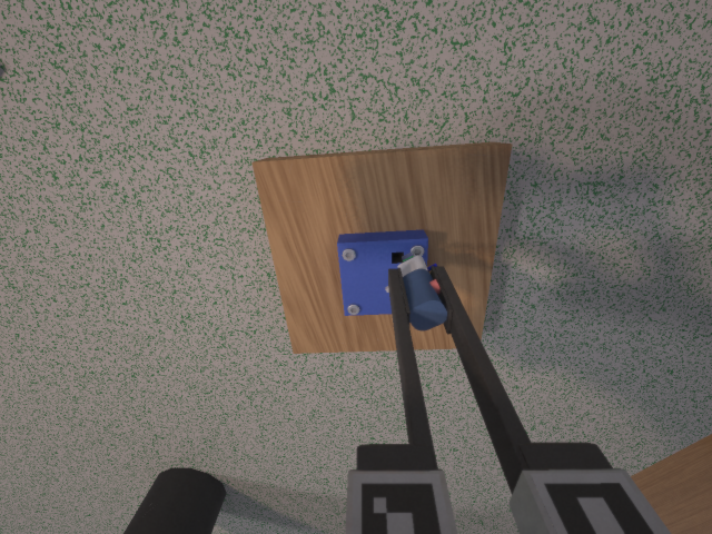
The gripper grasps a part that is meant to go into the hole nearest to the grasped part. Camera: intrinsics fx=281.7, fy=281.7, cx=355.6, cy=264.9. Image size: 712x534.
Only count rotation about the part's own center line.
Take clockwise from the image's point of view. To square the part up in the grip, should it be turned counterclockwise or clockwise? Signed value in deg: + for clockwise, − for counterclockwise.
+27
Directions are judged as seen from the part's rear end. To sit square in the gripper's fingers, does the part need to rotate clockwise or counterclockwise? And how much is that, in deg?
clockwise, 27°
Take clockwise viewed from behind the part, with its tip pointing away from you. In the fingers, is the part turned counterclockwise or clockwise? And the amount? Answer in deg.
counterclockwise, 27°
